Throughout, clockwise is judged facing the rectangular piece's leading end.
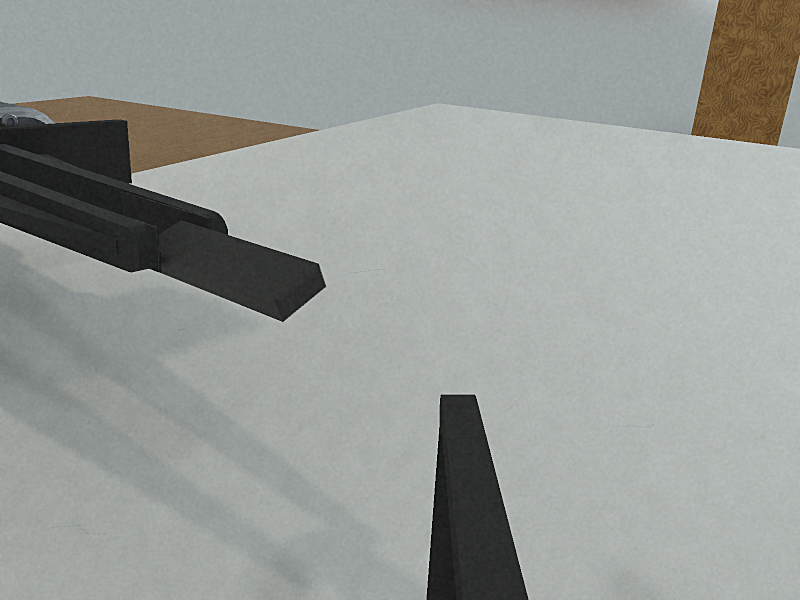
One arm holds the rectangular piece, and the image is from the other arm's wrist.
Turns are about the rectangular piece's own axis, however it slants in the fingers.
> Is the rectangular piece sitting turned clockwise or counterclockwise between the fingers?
Counterclockwise
